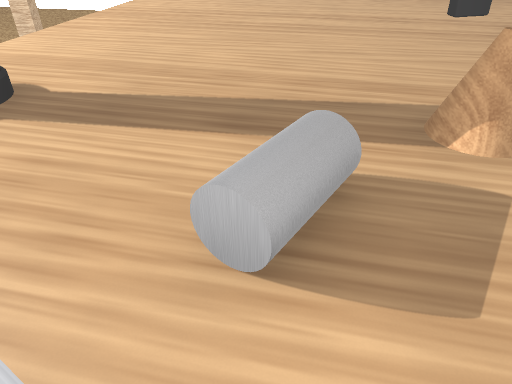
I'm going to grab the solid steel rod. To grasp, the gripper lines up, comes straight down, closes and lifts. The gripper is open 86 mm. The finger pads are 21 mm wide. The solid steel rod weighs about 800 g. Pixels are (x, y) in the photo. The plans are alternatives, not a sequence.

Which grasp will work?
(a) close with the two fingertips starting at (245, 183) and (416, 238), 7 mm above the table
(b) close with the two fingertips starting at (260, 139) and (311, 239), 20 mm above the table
(a)

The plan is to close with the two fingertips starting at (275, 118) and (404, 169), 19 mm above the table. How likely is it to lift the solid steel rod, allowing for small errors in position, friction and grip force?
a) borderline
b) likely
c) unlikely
c

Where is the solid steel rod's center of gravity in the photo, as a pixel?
(284, 181)

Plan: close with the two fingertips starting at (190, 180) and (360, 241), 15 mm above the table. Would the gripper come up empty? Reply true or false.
false

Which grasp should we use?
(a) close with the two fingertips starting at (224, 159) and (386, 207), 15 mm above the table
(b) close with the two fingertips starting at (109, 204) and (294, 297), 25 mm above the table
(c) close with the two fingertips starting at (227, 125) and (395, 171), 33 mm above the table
(a)
